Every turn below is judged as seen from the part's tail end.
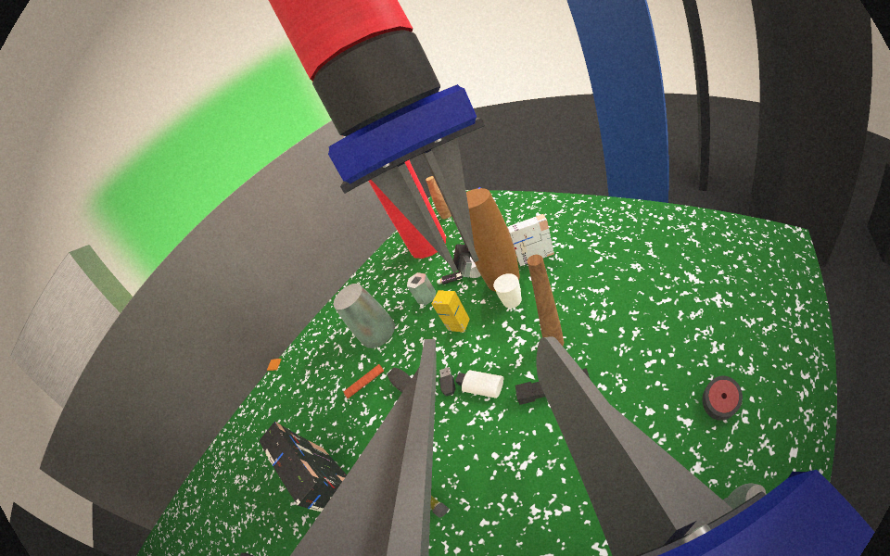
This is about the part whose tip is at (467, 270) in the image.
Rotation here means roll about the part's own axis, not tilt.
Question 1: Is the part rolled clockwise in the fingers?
no

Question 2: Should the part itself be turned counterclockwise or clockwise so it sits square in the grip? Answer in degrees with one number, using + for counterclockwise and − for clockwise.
-32
